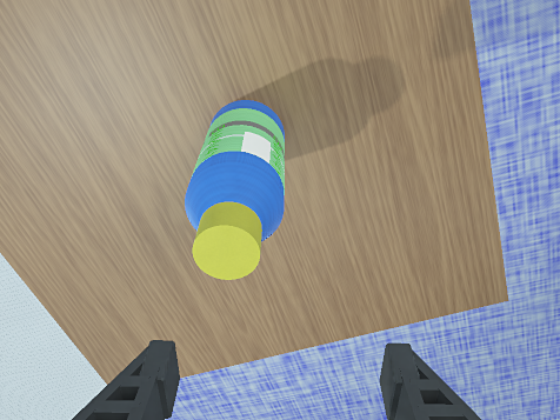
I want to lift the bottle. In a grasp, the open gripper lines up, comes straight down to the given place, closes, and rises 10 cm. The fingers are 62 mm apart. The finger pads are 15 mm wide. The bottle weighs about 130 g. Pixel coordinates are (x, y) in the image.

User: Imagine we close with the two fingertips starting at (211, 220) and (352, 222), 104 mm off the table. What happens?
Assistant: A finger hits the bottle on the way in.
